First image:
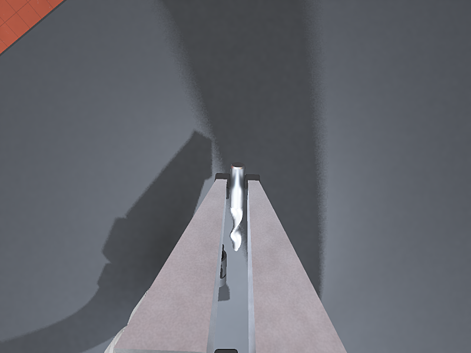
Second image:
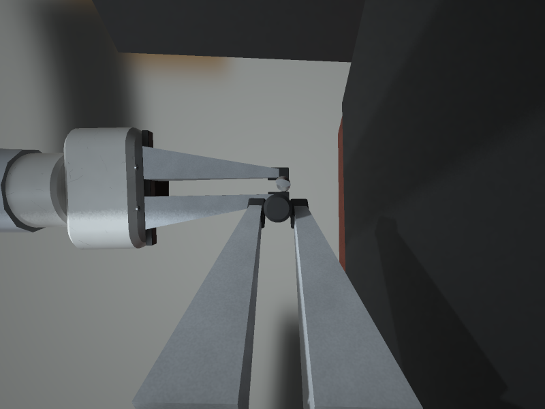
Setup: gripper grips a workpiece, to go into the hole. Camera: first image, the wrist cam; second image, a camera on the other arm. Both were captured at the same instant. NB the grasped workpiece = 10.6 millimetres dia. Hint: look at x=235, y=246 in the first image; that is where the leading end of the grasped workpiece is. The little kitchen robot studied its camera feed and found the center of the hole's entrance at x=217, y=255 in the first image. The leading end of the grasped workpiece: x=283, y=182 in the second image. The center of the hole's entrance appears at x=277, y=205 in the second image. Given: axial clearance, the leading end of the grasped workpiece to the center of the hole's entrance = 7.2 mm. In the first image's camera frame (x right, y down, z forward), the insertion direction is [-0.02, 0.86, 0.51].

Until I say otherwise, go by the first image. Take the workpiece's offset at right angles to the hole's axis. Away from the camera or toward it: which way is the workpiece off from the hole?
away
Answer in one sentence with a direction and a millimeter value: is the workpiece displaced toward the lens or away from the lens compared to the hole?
It is displaced 3.0 mm away from the lens.
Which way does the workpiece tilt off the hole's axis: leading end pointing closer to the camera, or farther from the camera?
Closer
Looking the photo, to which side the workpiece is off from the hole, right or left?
Right
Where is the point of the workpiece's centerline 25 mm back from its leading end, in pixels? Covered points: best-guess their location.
x=236, y=223
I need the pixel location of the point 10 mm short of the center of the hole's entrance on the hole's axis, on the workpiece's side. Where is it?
x=217, y=246
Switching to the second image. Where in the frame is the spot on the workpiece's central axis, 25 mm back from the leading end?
x=283, y=184
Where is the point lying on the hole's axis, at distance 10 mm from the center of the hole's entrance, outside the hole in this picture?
x=277, y=205
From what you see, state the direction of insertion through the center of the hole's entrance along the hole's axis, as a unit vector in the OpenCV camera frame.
[-0.02, 0.04, -1.00]
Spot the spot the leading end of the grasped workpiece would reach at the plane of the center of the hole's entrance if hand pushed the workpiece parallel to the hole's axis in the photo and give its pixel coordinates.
x=283, y=182
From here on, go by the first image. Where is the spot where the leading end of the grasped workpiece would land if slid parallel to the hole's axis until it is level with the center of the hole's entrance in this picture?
x=235, y=252
